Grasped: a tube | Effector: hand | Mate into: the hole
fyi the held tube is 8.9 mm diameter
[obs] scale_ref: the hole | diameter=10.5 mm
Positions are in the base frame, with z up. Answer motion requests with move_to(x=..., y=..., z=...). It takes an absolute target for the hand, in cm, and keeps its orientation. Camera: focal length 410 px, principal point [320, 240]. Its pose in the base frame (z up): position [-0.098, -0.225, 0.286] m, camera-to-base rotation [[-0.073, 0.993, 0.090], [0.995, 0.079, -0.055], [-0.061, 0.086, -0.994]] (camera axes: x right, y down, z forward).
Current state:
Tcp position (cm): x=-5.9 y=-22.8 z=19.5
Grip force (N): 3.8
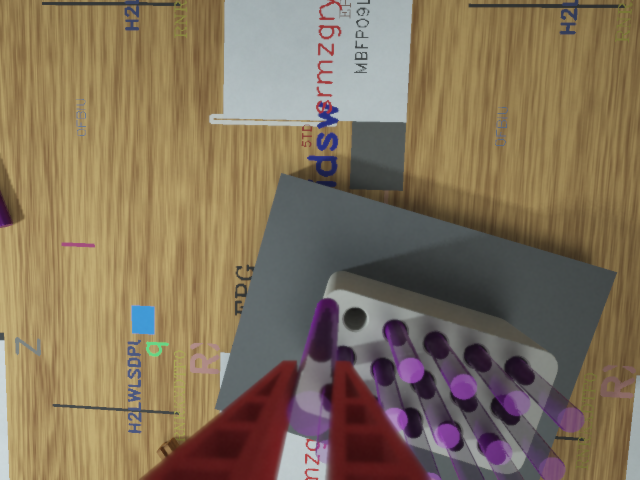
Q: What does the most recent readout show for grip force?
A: 3.8 N
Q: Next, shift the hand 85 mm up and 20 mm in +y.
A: move_to(x=-5.9, y=-20.8, z=28.0)
